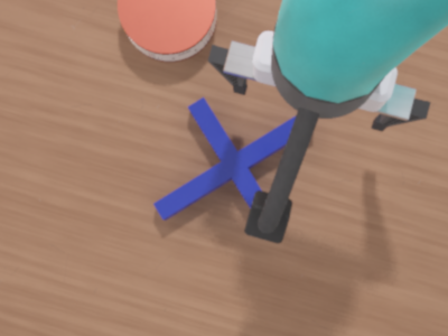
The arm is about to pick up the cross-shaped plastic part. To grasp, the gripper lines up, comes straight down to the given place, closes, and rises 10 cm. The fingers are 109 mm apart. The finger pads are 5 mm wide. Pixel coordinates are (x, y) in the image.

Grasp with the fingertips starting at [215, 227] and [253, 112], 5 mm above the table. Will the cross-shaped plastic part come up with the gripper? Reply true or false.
true
